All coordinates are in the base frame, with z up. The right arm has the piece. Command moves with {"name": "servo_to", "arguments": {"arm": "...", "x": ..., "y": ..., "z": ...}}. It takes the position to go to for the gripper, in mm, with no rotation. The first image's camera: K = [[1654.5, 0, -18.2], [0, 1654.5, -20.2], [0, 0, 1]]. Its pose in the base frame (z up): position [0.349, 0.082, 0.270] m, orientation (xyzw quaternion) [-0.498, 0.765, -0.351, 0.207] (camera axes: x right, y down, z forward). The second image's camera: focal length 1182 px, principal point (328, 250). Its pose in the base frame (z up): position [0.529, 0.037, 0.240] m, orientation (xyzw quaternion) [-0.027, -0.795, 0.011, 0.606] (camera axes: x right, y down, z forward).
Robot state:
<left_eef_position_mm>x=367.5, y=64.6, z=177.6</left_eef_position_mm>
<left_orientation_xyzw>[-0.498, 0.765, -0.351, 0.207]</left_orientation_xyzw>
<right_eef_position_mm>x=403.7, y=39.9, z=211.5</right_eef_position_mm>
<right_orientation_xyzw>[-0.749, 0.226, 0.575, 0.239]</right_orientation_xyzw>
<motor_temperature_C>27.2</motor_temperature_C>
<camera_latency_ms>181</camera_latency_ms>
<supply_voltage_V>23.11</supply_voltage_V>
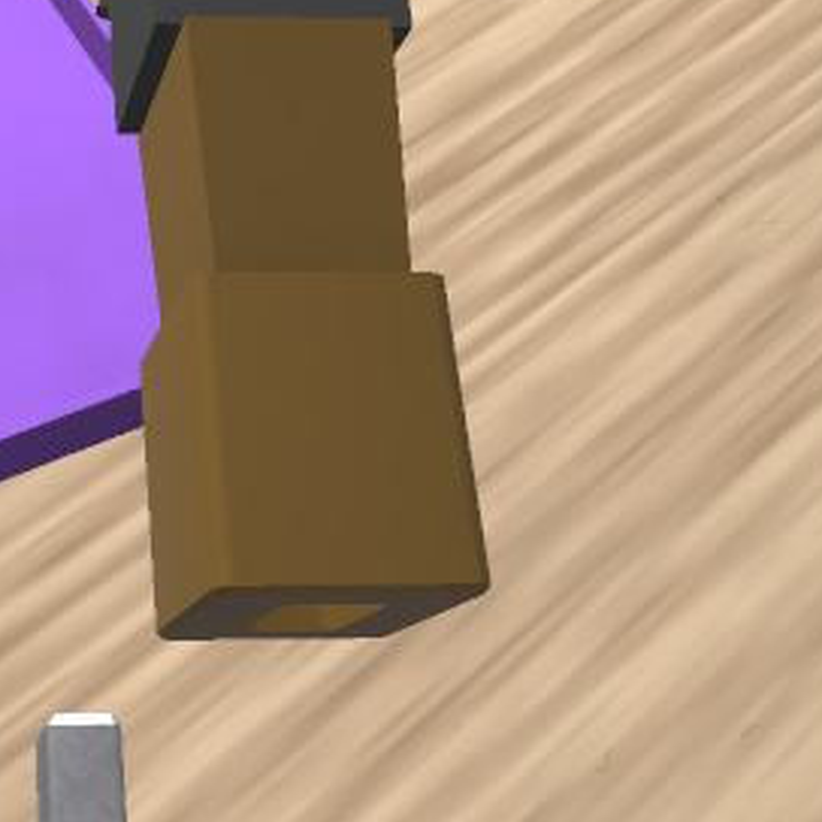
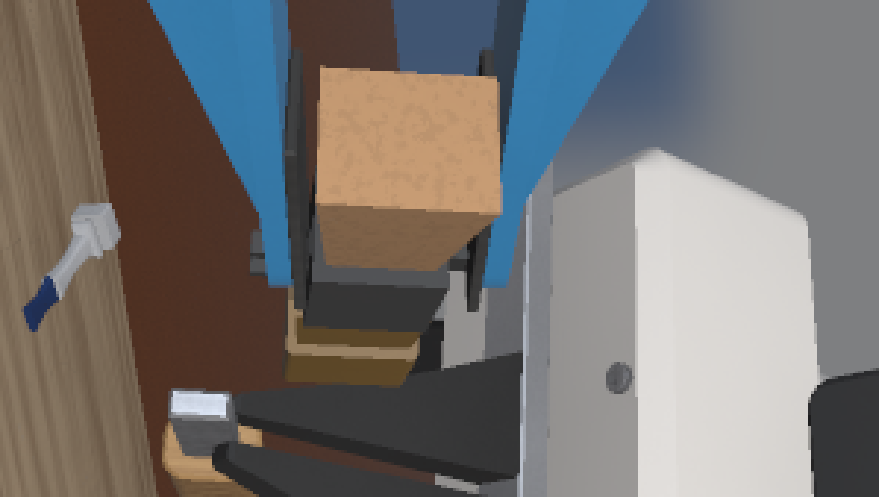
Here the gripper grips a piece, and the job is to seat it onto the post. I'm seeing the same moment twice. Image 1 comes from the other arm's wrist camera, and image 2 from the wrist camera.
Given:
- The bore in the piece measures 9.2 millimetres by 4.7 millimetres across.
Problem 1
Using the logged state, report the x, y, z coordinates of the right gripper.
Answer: x=403.7, y=39.9, z=211.5
